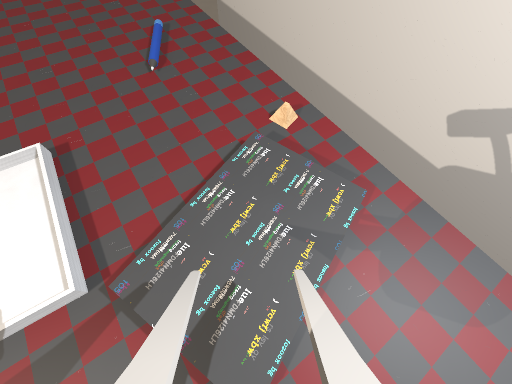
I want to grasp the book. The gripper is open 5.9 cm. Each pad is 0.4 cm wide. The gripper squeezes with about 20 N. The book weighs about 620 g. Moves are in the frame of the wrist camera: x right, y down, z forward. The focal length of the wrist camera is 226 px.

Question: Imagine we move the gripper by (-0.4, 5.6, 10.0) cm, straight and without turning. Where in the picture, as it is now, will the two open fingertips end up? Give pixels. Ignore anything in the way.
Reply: (219, 291) and (274, 290)

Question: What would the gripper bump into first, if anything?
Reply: The book
